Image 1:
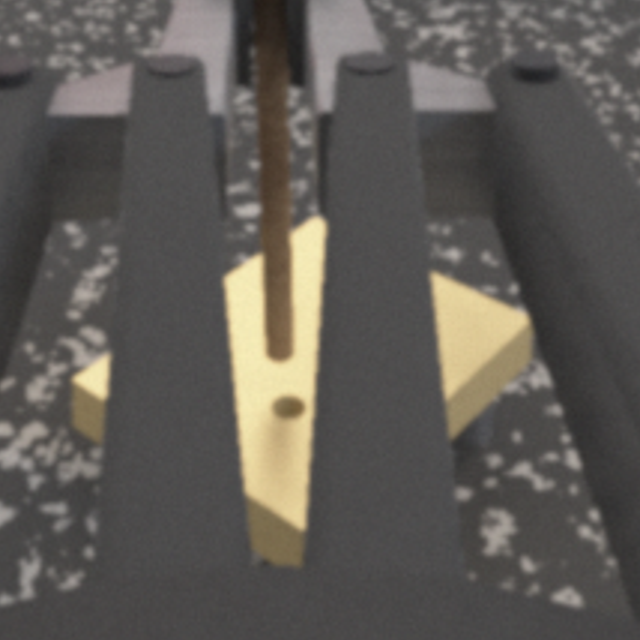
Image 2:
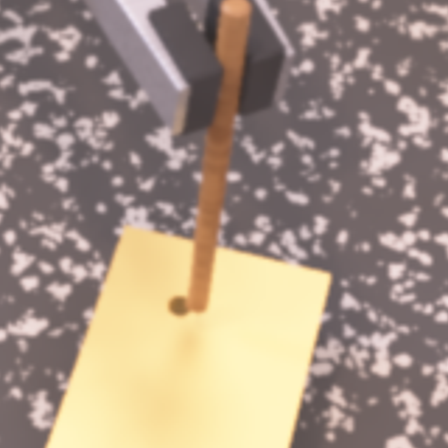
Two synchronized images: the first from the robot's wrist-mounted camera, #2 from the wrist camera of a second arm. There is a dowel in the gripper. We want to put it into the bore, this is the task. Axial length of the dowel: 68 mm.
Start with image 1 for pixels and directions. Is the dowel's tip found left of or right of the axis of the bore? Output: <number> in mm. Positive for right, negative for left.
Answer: -1.3
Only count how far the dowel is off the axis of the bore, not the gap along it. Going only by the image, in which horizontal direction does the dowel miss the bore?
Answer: Leftward
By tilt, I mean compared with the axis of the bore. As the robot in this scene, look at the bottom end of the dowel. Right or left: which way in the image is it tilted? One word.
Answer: right
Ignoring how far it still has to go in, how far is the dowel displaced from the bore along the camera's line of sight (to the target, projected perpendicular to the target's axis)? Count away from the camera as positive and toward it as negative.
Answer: +4.1 mm
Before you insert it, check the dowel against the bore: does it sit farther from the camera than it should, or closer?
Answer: Farther
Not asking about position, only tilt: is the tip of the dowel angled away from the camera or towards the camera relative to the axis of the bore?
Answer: away
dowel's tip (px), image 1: (279, 355)
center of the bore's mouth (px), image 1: (288, 407)
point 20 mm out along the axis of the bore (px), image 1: (290, 271)
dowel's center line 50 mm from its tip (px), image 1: (270, 19)
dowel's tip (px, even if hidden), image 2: (197, 306)
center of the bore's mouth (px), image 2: (179, 306)
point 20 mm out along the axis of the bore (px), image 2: (187, 241)
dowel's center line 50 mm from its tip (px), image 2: (224, 98)
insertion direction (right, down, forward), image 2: [0.00, 0.50, 0.86]
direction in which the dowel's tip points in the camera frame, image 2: [-0.01, 0.57, 0.82]
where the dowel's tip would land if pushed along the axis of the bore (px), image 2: (195, 321)
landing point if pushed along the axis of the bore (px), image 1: (279, 386)
